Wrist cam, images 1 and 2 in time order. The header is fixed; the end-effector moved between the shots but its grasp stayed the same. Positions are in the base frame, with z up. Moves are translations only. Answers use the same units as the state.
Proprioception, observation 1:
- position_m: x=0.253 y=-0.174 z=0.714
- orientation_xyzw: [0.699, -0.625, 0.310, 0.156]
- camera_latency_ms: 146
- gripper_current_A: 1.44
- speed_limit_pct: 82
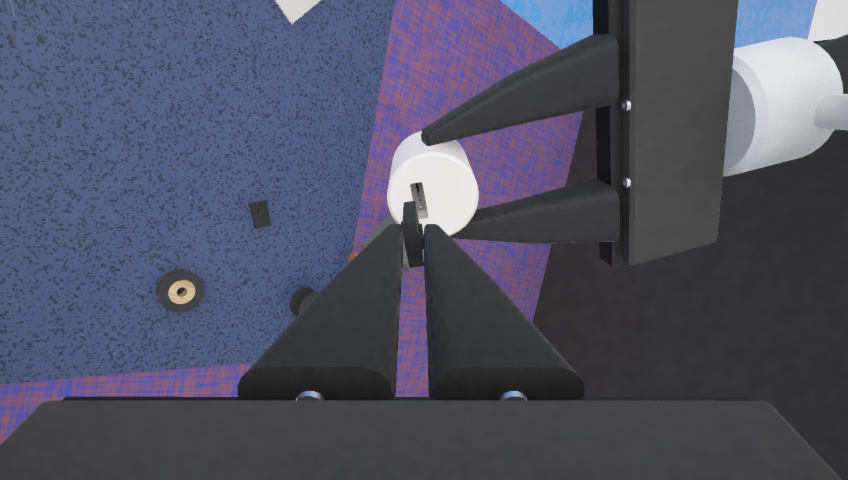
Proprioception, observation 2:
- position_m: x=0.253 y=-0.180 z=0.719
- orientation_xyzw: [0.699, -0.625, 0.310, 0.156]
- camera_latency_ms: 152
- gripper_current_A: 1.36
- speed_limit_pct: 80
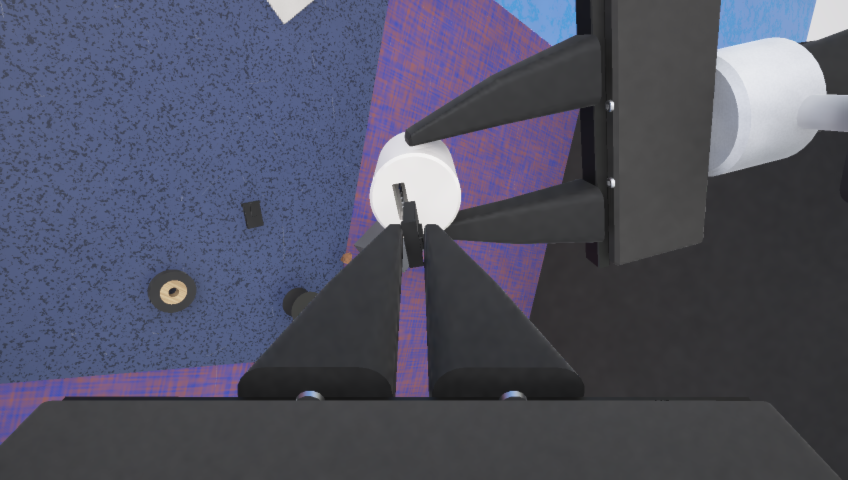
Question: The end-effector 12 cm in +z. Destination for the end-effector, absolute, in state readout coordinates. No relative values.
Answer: x=0.253 y=-0.180 z=0.839
